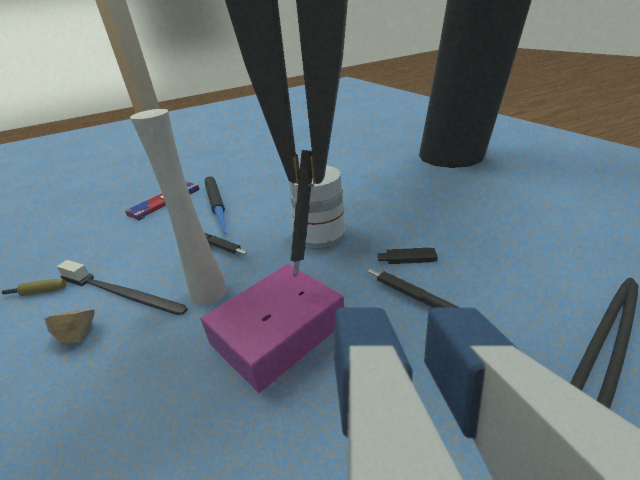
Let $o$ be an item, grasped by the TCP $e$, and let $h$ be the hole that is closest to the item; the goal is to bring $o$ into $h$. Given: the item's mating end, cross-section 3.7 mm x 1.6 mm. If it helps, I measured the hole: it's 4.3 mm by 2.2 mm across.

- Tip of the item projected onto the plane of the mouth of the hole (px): [297, 291]
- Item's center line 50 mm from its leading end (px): [304, 189]
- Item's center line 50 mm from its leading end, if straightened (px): [283, 197]
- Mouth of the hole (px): [301, 293]
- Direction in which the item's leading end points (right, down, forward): [-0.11, 0.95, 0.30]
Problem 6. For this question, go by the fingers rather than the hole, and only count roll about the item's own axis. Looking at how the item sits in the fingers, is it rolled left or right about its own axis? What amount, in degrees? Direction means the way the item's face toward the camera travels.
Hard to tell from this view: somewhere between 64° left and 8° left. A closer look or another angle would help.
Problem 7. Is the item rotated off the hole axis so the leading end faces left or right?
Left
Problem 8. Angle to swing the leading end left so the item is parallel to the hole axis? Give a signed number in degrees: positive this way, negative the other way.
-13
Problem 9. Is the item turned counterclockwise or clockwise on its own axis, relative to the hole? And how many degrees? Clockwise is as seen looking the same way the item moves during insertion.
Hard to tell from this view: probably between 30° clockwise and 26° counterclockwise. A closer look or another angle would help.
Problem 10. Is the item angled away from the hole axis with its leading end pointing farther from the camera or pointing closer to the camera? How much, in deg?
Closer, 16°
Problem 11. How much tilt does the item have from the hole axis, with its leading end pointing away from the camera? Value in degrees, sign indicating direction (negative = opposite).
-16
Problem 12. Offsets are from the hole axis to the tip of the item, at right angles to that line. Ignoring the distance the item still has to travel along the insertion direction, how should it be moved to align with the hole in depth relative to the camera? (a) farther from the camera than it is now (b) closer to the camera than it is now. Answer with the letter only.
b
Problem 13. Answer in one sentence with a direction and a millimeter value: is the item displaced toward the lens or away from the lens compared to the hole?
It is displaced 2.4 mm away from the lens.
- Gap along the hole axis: 11.4 mm
